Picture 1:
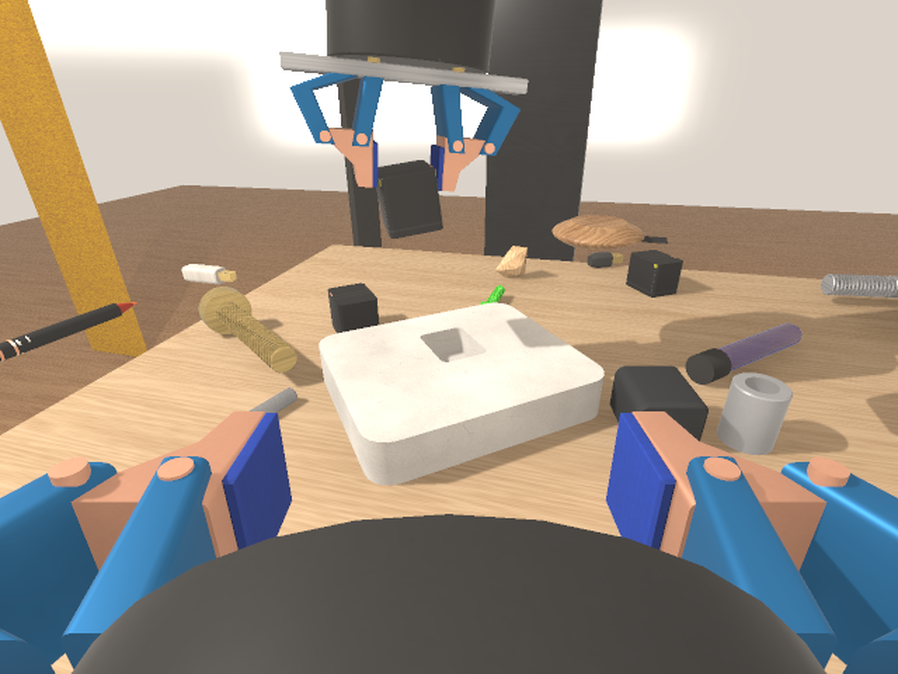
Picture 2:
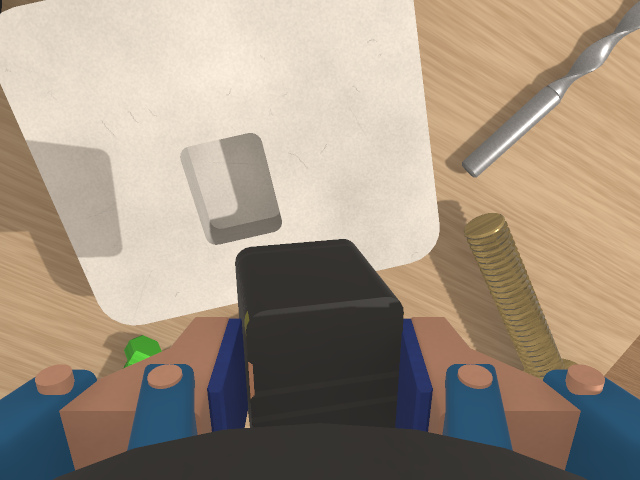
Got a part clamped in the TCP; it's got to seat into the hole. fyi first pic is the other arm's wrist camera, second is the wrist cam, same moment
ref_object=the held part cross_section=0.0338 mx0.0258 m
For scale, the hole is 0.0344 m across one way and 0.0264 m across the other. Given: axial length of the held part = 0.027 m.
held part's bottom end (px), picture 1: (412, 225)
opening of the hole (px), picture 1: (452, 343)
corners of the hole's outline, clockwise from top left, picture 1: (418, 335), (460, 326), (489, 352), (443, 363)
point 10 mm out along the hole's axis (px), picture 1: (452, 327)
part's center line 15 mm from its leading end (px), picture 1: (406, 194)
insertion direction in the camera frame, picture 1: [0.01, 0.89, 0.45]
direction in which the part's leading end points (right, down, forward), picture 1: [0.13, 0.86, 0.50]
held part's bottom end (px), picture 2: (298, 314)
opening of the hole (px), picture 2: (232, 191)
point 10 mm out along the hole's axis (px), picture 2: (230, 200)
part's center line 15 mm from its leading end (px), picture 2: (312, 352)
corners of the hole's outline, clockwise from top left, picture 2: (177, 149), (259, 130), (284, 229), (208, 247)
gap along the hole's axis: 63.8 mm
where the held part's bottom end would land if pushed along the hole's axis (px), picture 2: (287, 216)
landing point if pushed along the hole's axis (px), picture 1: (417, 339)
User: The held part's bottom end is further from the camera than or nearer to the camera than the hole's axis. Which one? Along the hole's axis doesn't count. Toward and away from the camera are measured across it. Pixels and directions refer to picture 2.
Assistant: further
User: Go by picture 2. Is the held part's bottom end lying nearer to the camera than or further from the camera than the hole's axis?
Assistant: further
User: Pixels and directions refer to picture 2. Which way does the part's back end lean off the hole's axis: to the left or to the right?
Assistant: right
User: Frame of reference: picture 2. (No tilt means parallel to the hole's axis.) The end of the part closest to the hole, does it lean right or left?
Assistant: It leans left.
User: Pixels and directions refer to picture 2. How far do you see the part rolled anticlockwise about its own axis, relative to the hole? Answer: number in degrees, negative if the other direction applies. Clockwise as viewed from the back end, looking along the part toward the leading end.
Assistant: -11.6
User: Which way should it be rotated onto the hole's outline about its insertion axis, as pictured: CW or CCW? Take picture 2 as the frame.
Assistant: CCW
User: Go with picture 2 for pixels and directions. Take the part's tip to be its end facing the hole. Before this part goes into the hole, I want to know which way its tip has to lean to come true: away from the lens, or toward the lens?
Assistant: Toward the lens
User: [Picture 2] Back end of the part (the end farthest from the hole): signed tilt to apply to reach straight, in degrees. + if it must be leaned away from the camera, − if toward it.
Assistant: 2.0°
